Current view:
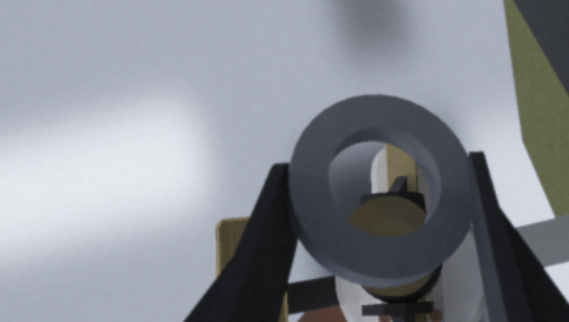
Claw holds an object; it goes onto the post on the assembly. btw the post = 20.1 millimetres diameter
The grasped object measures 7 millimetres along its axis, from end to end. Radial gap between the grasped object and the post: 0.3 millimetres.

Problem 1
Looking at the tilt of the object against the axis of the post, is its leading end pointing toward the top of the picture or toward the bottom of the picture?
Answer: down
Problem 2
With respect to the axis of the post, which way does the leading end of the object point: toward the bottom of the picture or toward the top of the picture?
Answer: down
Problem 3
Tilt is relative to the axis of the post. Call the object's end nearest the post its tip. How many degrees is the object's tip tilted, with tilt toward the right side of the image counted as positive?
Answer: -18°
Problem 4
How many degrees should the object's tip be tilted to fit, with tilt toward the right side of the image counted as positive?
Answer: 18°
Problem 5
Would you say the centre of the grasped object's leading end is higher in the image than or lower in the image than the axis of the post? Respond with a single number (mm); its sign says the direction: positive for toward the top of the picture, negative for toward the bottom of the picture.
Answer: 8.1
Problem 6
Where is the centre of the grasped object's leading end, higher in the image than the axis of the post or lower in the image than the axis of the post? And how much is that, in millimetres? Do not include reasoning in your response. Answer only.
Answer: 8.1 mm higher
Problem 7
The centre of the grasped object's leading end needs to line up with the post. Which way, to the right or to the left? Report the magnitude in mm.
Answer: 1.0 mm right
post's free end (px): [389, 244]
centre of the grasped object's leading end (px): [377, 192]
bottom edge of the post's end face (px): [389, 295]
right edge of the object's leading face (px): [463, 200]
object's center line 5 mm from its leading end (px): [383, 182]
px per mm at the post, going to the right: 4.8
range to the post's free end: 13.3 cm
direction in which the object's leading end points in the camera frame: [-0.23, 0.53, 0.82]
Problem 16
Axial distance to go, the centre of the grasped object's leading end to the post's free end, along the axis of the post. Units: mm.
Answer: Unclear when looking along the axis: probably 7 to 22 mm. A side view would help.
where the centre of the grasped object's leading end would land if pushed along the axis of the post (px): [384, 205]
